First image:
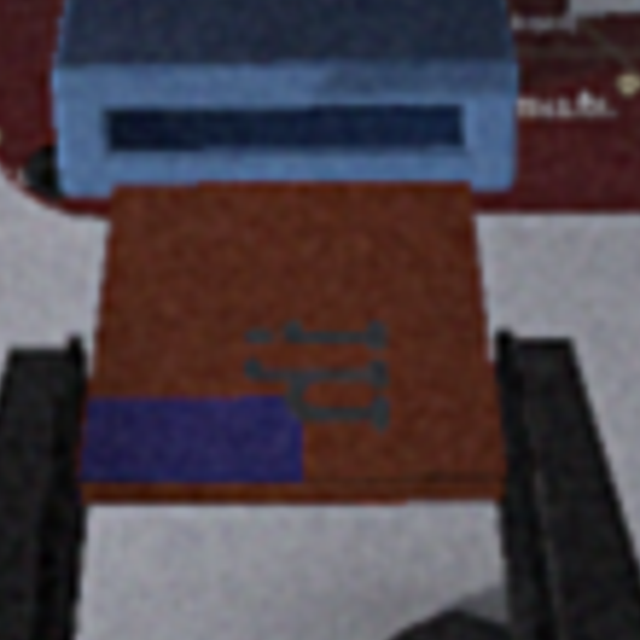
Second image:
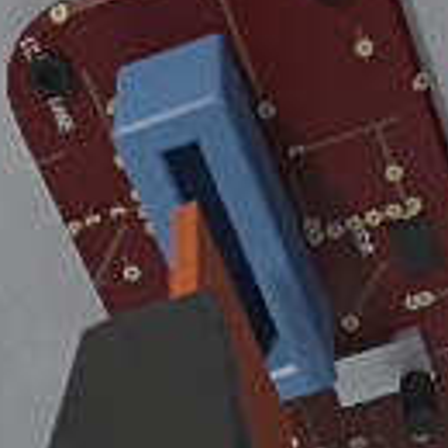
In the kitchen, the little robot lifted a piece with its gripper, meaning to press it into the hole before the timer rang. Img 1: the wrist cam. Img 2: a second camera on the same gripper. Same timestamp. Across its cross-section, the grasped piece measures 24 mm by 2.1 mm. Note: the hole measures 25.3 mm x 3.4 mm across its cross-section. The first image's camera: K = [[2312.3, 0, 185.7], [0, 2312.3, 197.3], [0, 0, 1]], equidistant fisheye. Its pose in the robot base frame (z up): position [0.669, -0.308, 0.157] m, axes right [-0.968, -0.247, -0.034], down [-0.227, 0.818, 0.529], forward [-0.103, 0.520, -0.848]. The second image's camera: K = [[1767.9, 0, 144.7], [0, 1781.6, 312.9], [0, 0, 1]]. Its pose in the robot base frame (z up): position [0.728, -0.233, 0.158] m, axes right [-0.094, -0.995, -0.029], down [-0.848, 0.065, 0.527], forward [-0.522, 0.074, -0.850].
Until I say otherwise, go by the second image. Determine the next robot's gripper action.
It's lined up and straight, so guide it straight in.
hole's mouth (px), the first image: (286, 131)
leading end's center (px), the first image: (291, 192)
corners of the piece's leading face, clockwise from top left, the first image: (113, 181), (470, 177), (469, 204), (114, 207)
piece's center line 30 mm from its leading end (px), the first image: (291, 471)
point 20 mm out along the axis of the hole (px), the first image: (287, 290)
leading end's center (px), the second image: (233, 317)
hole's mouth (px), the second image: (229, 265)
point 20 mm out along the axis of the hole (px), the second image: (232, 388)
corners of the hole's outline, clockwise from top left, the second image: (161, 155), (197, 142), (292, 368), (258, 378)
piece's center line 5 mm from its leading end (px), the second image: (234, 348)
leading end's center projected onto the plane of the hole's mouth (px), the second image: (232, 268)
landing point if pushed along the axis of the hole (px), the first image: (291, 128)
